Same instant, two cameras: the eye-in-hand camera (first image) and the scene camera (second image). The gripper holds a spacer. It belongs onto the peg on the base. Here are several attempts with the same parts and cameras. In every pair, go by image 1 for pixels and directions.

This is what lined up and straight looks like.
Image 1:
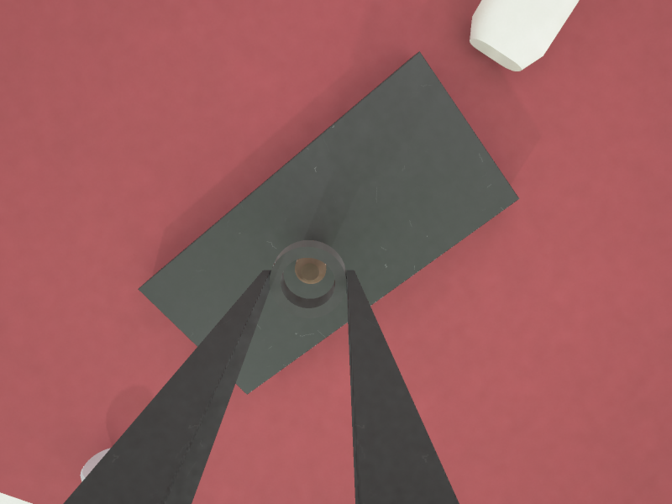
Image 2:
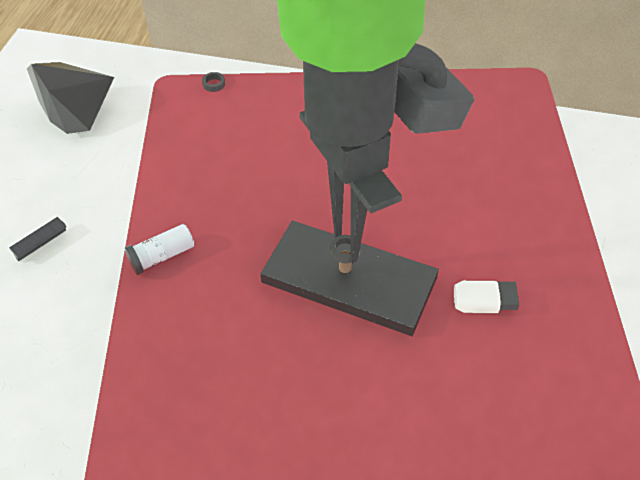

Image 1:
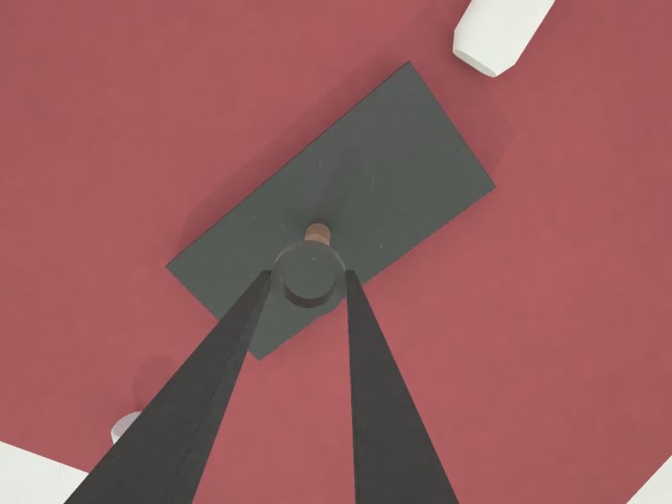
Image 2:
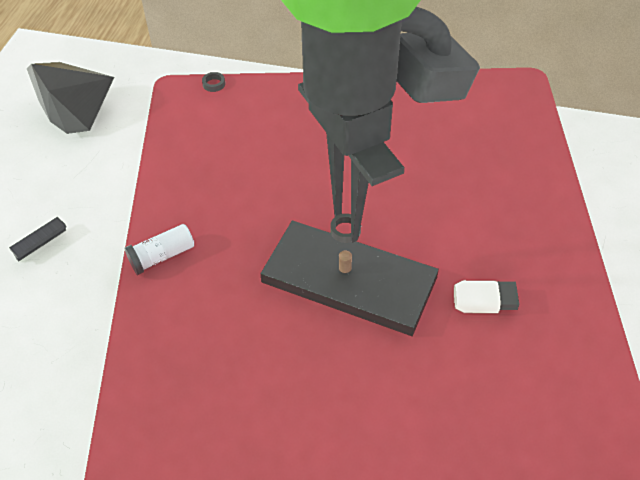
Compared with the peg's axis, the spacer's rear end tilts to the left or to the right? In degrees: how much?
0°

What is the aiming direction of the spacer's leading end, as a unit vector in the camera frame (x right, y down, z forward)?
[0.00, -0.32, 0.95]

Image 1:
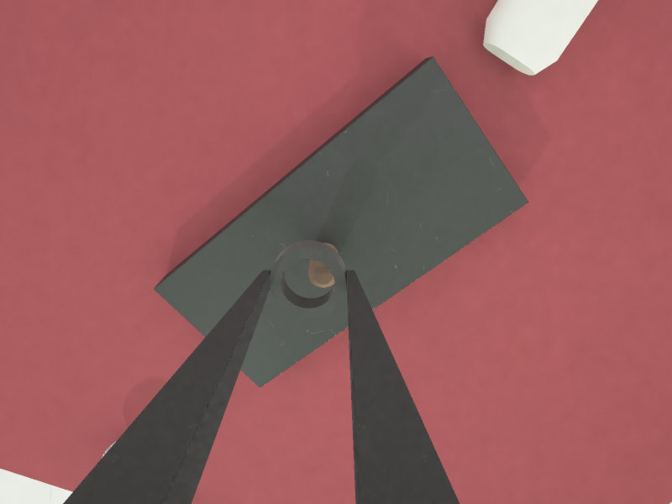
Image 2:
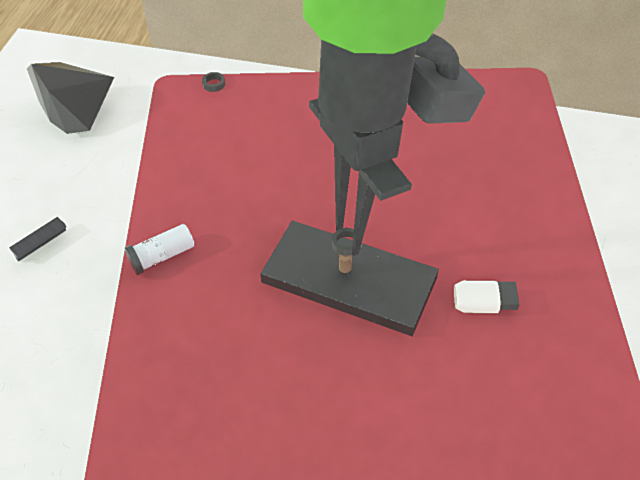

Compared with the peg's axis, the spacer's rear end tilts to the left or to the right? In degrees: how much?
left, 3°

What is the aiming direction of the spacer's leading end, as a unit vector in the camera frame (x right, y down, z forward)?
[0.04, -0.35, 0.94]
